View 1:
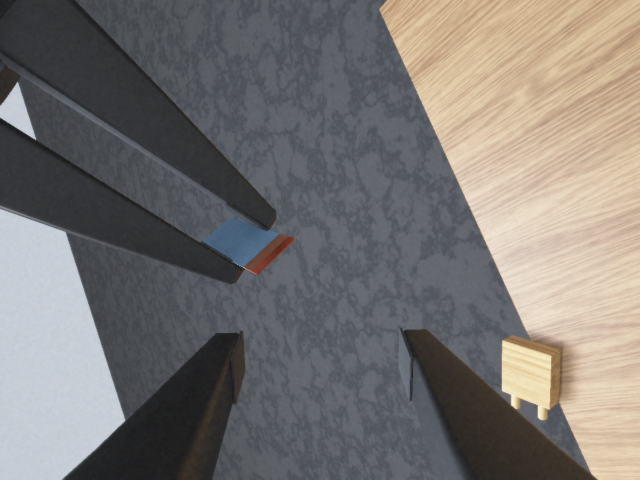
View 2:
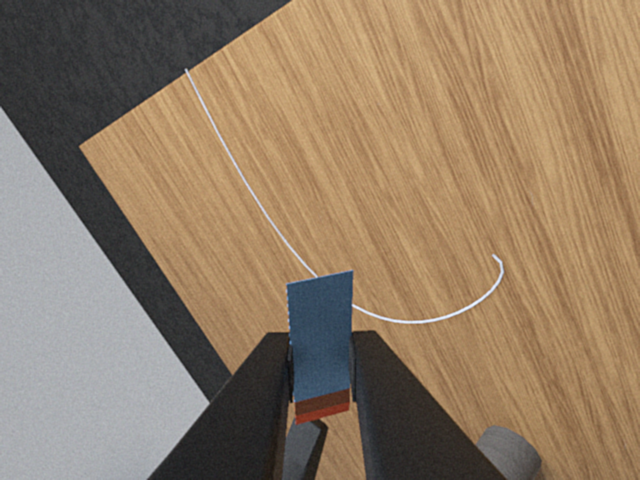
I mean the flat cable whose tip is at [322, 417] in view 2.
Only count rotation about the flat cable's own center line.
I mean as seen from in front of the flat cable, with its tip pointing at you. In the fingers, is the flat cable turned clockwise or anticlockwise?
clockwise
